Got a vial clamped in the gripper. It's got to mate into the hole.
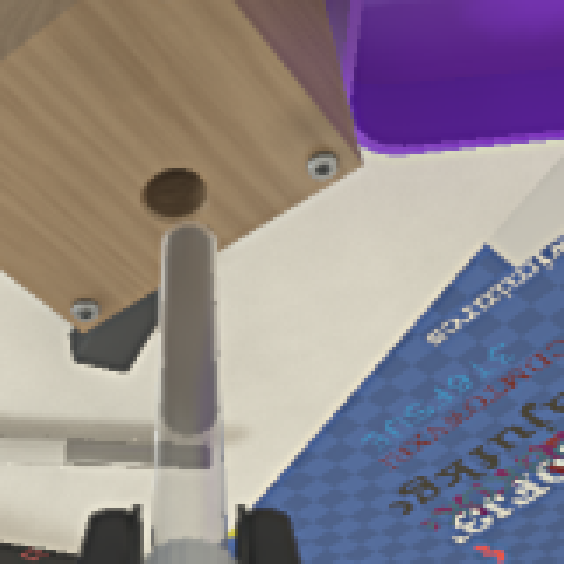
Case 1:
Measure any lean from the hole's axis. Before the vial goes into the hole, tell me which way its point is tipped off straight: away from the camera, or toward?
Away
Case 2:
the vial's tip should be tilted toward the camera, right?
yes
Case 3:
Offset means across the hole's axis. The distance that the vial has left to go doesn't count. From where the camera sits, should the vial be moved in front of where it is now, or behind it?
behind
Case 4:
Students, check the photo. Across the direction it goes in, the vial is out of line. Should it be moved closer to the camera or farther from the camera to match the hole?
Farther
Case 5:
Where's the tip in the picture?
(189, 243)
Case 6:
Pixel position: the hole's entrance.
(176, 196)
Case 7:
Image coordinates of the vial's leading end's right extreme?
(213, 240)
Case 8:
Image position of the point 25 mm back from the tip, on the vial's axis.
(189, 321)
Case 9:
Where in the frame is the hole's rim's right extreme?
(207, 192)
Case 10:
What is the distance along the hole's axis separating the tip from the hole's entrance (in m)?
0.0174
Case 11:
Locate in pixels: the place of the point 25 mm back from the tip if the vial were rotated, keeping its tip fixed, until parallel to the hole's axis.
(202, 356)
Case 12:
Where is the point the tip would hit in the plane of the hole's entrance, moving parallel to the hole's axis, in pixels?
(181, 172)
